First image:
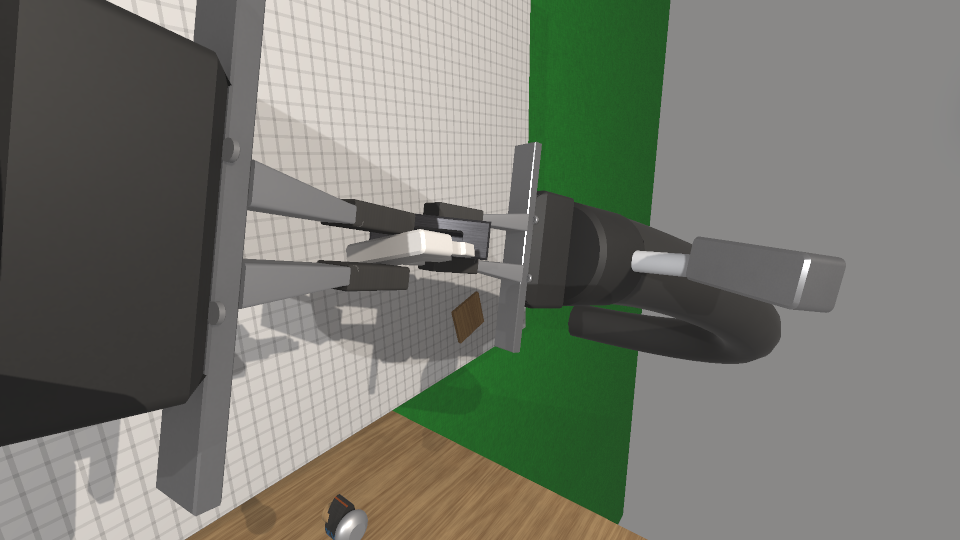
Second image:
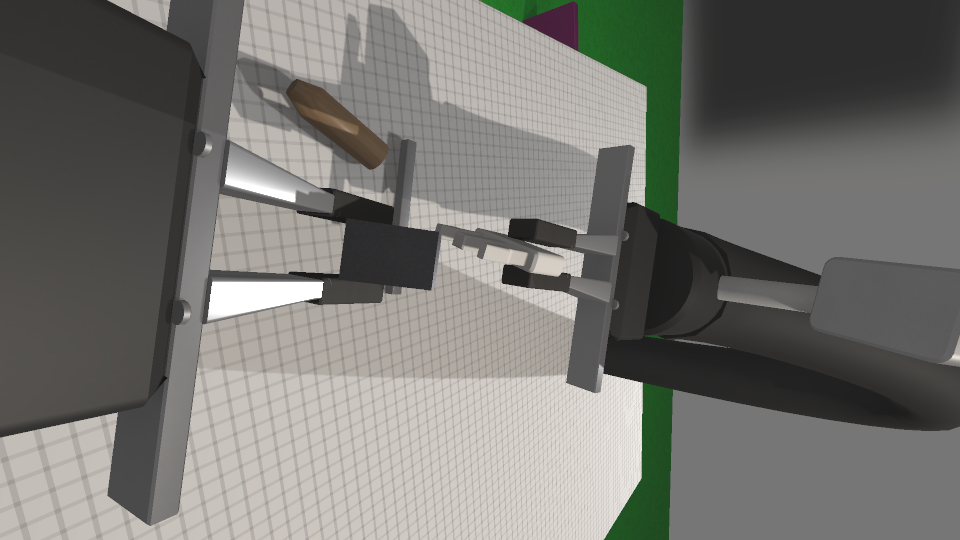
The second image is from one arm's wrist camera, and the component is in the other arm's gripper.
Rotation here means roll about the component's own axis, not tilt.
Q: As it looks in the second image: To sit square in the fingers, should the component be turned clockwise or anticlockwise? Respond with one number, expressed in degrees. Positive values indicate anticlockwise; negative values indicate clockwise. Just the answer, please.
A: 13
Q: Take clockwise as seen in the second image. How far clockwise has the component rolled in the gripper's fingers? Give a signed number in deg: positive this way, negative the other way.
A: 13
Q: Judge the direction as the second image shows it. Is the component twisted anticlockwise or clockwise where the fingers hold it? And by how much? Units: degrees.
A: 13° clockwise
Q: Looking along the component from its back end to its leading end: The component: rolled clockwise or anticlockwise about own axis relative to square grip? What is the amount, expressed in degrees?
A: 13° anticlockwise
